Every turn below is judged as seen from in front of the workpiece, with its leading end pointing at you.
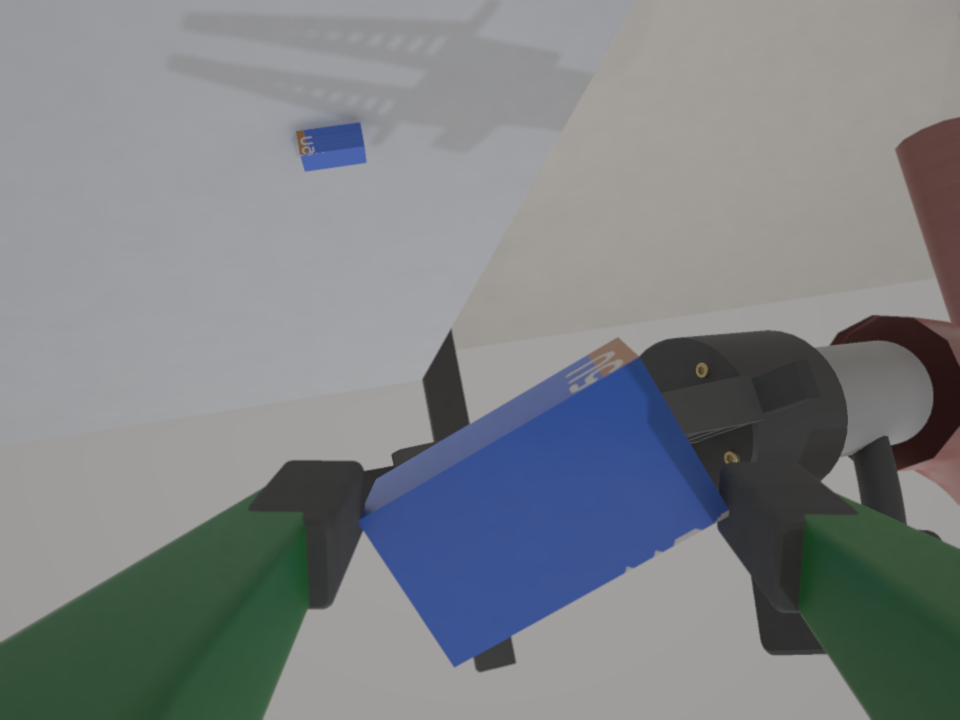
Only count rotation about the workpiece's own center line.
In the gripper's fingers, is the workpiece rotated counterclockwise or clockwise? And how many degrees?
31 degrees clockwise
